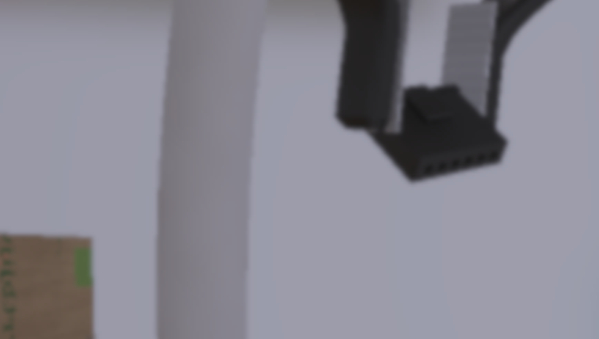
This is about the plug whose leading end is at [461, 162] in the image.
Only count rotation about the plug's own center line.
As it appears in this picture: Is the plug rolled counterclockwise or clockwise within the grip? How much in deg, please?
Counterclockwise, 17 deg
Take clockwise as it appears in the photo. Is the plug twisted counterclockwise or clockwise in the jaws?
Counterclockwise
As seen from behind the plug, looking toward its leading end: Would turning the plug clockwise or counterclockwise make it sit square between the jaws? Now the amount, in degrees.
Counterclockwise, 17 deg
